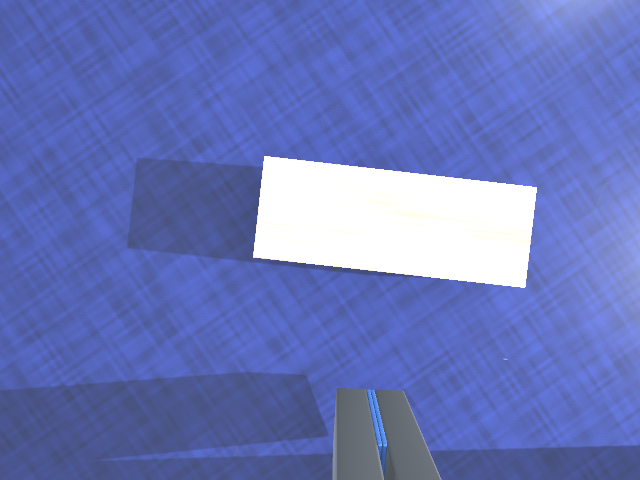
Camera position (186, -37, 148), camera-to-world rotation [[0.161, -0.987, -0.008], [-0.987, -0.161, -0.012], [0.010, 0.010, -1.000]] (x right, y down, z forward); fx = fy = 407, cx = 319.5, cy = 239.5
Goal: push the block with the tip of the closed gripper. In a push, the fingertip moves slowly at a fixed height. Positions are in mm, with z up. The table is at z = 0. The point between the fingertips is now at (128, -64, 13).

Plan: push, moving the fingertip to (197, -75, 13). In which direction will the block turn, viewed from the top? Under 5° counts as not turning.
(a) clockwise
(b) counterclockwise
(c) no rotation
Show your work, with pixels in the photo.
The push goes from (367, 420) to (434, 221).
In the photo, it goes mostly up.
The center of mass is at (389, 223).
The push's line passes right of the center of mass.
Pushing up, right of the center of mass, turns it counterclockwise.
Answer: b
